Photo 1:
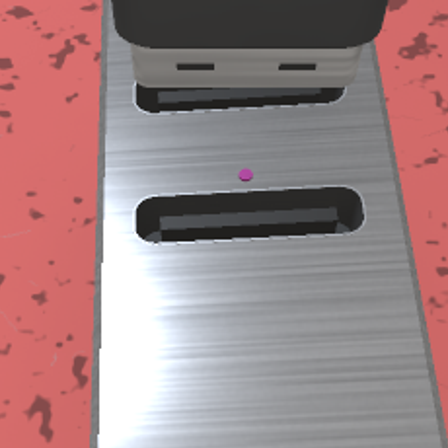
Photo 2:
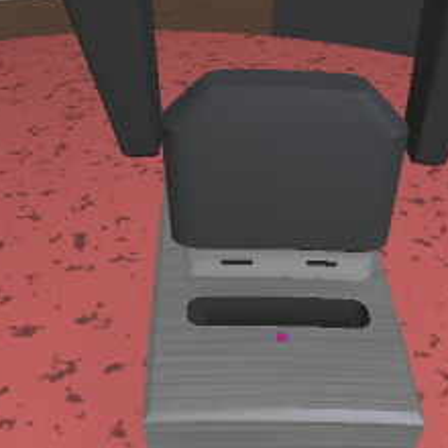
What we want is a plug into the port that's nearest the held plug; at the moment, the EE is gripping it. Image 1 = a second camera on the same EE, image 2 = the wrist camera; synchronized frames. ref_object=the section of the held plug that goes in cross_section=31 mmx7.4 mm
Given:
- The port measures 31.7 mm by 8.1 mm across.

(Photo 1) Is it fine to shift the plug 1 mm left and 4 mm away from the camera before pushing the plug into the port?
No. Twist the plug 2° counterclockwise, as seen from its rear end. Then make that move, and guide it straight in.
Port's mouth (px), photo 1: (239, 88)
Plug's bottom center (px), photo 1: (244, 69)
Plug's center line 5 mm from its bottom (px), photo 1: (246, 36)
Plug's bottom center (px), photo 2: (277, 265)
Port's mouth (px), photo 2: (279, 311)
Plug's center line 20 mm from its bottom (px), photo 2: (282, 164)
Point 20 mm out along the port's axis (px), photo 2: (289, 215)
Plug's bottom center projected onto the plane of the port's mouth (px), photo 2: (275, 294)
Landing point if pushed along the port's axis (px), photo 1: (243, 110)
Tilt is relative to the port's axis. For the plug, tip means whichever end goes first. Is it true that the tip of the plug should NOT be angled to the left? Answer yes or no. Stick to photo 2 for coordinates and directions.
no
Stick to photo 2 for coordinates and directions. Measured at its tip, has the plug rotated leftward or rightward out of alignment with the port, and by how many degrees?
Rightward, 2°
